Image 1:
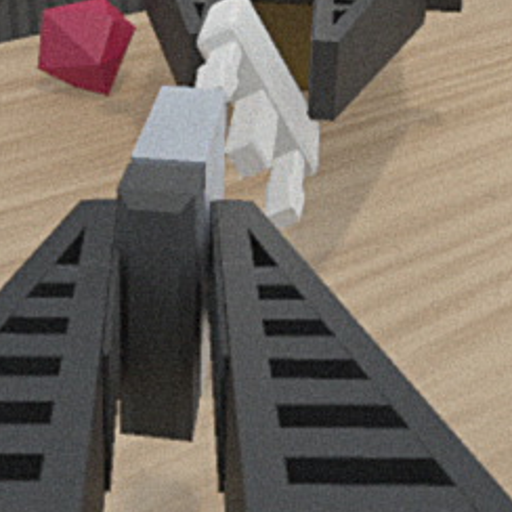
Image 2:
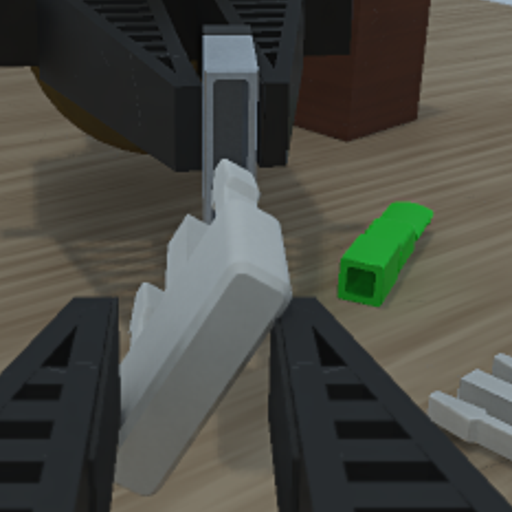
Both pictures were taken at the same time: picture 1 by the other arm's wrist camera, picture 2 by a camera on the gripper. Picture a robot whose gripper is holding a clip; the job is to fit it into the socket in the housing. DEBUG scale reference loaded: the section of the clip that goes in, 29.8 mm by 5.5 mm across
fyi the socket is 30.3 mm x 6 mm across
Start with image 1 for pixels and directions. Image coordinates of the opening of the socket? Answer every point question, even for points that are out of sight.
[192, 194]

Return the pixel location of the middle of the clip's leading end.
[247, 160]

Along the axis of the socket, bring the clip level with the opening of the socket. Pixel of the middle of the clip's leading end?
[234, 222]

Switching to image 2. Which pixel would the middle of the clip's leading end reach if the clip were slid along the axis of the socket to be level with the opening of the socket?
[193, 185]

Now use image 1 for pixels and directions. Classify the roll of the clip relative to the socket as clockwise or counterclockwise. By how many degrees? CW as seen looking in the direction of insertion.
30.5° clockwise

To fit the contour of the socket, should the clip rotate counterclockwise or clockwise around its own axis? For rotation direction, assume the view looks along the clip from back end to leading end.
Counterclockwise

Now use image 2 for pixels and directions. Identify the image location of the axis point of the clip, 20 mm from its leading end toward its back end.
[192, 297]

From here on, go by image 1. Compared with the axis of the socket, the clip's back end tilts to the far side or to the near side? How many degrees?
0.0°

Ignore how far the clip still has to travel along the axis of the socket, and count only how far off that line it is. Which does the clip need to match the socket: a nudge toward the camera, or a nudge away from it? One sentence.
It needs a nudge toward the camera.

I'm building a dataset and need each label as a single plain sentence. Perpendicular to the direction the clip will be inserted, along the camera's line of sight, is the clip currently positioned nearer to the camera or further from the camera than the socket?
It is positioned further from the camera.

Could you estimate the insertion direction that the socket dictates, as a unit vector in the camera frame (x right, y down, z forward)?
[-0.16, 0.32, -0.93]

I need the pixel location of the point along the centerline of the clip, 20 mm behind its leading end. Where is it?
[256, 113]

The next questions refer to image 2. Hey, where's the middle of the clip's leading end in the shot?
[193, 236]

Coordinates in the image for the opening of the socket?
[230, 164]

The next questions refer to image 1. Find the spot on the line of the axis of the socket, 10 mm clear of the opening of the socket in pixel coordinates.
[201, 164]

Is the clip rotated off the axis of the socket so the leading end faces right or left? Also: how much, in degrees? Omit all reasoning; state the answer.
0.0°

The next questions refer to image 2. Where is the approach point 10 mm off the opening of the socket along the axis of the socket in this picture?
[231, 186]

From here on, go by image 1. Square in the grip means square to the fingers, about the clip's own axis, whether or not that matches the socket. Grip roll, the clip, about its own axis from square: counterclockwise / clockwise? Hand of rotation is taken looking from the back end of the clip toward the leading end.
Clockwise
